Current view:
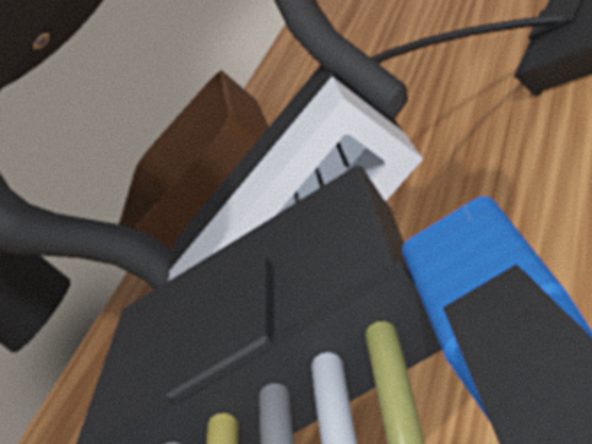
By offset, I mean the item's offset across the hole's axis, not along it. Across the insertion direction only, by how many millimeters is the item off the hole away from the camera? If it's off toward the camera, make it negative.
-8.6 mm

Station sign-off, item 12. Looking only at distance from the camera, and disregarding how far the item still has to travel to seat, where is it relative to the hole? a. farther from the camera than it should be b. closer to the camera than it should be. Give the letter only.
b

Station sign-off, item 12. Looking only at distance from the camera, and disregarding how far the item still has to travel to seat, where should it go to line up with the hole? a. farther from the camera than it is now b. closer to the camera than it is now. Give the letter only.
a

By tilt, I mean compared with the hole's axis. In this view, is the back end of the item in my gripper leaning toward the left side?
Yes

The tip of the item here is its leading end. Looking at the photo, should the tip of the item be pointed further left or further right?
It should be pointed further left.

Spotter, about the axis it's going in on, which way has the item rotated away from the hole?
Clockwise

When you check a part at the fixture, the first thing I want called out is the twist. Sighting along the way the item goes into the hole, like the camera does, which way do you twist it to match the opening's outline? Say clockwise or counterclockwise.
counterclockwise

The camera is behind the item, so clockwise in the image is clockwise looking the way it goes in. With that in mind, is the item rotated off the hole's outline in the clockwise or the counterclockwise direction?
It's rotated off in the clockwise direction.

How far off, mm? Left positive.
6.0 mm

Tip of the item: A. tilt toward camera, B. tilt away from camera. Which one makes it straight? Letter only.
A

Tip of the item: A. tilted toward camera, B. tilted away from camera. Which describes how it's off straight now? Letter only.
B
